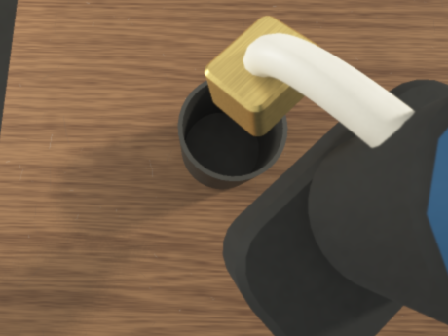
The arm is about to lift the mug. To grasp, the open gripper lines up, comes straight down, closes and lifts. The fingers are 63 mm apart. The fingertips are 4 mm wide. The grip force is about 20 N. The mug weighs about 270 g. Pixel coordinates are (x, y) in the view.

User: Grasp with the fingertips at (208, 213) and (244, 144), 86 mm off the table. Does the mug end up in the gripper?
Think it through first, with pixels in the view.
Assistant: Way in: clear.
The fingers overlap it by 17 mm from their tips.
Width at the pads: 7 mm
Once gripped, the pads press on it head-on.
Weight: about 270 g
Center of mass: (230, 137), 45 mm horizontally from the middle of where it's gripped
The pads can hold that.
Answer: Yes.
